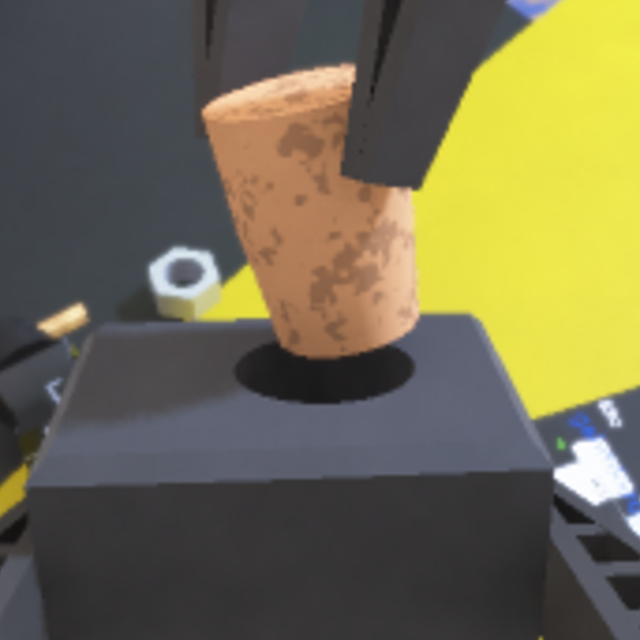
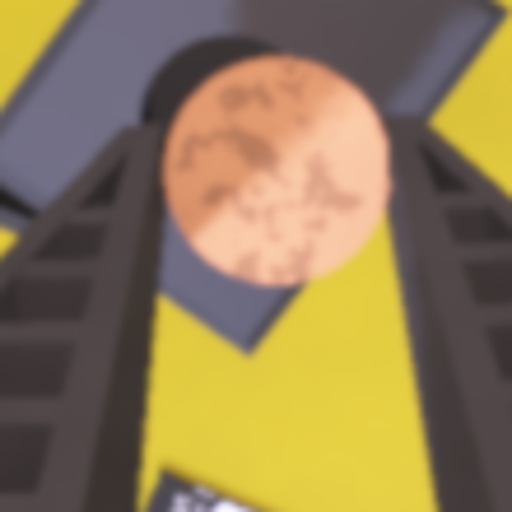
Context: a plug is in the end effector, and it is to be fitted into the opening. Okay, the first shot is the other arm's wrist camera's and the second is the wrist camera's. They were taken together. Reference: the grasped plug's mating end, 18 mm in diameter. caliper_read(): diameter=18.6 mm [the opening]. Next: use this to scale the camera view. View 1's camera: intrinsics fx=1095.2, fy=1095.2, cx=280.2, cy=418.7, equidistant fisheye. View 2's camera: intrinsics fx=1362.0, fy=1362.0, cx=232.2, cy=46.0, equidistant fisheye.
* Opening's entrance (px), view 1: [324, 366]
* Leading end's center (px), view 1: [348, 323]
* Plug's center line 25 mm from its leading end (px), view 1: [298, 95]
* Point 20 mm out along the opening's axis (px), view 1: [320, 175]
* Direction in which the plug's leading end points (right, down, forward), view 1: [0.22, 0.86, 0.47]
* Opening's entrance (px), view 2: [228, 123]
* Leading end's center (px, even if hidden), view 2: [249, 175]
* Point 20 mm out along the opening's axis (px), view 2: [232, 152]
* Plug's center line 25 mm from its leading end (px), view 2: [277, 170]
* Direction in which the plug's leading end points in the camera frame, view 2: [-0.09, 0.11, 0.99]
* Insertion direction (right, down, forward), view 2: [-0.02, -0.07, 1.00]
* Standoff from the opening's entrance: 2.9 mm
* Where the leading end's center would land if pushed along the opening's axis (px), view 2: [248, 171]
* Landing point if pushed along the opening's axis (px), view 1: [348, 349]
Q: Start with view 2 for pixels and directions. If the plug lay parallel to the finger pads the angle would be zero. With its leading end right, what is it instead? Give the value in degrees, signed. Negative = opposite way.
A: -7
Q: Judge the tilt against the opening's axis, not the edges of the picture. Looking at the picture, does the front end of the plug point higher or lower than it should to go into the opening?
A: lower
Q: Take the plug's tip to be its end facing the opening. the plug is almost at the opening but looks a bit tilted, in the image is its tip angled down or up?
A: its tip is angled down.
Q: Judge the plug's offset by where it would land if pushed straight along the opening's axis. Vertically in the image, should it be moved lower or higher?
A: Higher
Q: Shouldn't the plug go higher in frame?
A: Yes
